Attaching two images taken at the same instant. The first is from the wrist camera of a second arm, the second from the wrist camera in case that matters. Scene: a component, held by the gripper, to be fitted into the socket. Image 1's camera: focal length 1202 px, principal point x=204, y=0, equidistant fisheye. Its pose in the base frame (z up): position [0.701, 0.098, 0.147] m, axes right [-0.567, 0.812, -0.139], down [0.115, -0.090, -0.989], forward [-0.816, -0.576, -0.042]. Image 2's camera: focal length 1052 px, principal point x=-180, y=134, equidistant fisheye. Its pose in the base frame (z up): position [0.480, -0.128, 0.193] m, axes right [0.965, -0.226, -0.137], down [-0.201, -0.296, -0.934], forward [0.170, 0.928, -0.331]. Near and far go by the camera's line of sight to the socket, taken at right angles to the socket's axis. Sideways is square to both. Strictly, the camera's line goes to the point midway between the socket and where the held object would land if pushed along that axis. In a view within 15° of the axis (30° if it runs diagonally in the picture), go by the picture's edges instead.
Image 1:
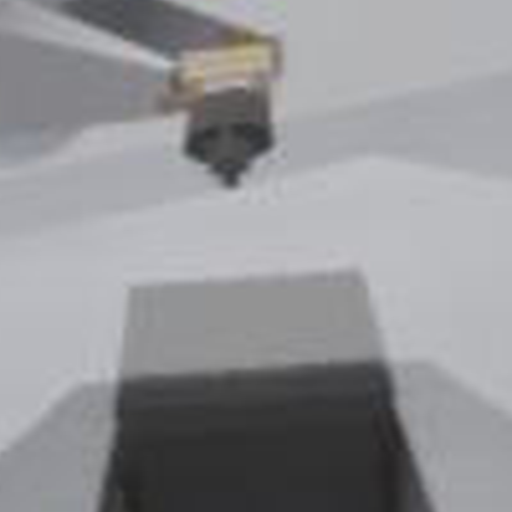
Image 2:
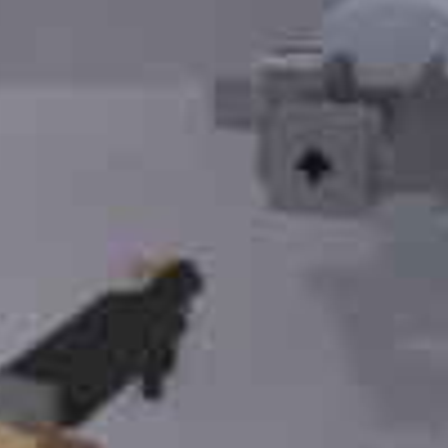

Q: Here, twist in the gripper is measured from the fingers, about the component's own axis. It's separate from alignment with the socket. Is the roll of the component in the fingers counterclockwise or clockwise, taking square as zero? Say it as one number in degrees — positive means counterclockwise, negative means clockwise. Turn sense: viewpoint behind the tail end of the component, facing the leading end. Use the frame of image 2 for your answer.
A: 2
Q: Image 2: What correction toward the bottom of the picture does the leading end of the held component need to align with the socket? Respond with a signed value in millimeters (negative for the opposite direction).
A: -4.1
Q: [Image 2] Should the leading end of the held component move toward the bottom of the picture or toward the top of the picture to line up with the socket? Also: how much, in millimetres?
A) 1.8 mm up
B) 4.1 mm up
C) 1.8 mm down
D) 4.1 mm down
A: B
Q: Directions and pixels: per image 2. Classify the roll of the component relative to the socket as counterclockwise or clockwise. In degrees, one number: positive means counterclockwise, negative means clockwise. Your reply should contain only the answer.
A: -2
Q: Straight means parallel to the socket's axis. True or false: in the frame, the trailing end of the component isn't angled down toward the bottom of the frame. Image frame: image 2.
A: False
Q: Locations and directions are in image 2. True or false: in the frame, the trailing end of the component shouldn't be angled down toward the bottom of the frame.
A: True
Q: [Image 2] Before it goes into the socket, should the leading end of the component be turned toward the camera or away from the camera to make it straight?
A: away
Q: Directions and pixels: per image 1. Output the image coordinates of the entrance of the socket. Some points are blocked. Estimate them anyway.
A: x=252, y=375
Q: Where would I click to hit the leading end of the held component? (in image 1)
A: x=229, y=171
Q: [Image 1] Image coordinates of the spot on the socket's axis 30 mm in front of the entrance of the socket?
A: x=244, y=248
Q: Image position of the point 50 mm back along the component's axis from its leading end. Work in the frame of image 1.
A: x=228, y=100
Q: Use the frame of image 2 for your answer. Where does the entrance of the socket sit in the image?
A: x=313, y=165
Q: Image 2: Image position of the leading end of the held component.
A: x=189, y=274
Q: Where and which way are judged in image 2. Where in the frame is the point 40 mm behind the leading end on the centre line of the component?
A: x=53, y=385
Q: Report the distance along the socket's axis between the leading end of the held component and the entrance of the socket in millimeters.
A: 67.2 mm
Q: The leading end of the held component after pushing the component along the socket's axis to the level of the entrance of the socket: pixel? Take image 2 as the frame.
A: x=319, y=184
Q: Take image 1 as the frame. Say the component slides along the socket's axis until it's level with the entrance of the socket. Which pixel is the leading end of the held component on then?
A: x=240, y=411
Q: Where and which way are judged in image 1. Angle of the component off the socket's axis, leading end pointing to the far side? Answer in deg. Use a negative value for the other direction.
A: -5
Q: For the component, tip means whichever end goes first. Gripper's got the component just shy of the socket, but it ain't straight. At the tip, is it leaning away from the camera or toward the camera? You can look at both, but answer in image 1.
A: Toward
